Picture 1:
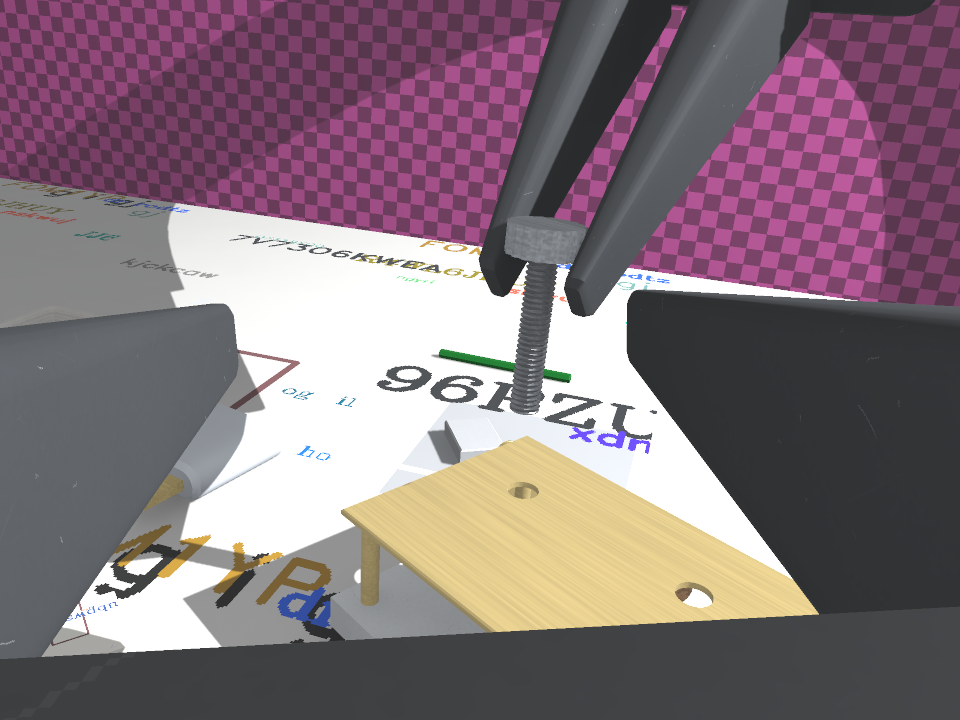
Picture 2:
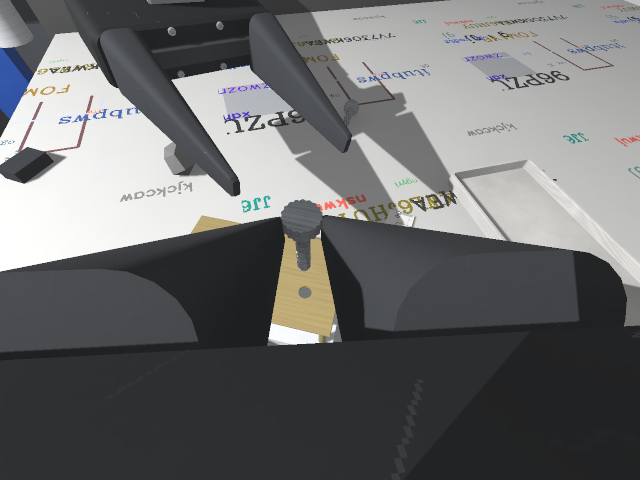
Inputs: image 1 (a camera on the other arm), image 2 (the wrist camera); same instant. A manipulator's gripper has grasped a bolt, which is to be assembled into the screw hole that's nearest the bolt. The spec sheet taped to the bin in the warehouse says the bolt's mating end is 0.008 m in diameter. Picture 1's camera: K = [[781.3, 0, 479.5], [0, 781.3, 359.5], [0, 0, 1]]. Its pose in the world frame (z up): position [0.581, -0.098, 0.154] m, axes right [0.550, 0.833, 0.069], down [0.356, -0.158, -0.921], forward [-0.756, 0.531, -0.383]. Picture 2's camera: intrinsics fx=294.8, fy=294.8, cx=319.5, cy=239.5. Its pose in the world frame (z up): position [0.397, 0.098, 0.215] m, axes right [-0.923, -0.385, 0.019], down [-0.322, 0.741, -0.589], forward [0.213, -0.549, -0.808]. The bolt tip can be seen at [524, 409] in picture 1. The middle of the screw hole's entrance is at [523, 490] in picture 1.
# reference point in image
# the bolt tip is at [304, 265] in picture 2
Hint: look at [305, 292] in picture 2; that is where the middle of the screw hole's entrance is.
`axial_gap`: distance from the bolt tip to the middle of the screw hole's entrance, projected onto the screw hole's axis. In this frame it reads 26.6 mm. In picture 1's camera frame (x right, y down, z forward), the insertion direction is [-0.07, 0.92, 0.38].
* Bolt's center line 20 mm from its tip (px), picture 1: [533, 336]
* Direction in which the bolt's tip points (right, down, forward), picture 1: [-0.10, 0.94, 0.34]
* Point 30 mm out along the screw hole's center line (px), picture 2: [303, 268]
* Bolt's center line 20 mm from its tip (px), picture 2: [303, 247]
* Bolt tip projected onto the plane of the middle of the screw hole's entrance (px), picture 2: [305, 286]
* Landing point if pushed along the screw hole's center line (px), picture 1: [515, 497]
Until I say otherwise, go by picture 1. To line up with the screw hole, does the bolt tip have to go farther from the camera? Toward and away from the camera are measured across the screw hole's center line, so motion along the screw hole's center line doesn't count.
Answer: Yes
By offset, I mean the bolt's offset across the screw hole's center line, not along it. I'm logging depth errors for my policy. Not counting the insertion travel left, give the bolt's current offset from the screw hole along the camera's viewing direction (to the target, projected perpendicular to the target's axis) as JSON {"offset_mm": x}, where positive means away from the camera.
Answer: {"offset_mm": -3.9}
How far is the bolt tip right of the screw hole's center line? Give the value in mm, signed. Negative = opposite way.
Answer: -1.9
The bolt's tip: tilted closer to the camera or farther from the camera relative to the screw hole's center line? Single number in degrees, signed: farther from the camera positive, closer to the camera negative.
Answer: -3
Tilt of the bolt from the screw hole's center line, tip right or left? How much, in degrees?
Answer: 1° left
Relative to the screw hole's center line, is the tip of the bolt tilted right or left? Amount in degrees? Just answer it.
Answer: 1° left
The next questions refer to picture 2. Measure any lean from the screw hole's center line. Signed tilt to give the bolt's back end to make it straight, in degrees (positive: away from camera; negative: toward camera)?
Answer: +3°
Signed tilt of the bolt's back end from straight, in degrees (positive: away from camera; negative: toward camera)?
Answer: -3°
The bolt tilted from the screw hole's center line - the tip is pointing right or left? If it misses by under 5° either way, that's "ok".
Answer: ok
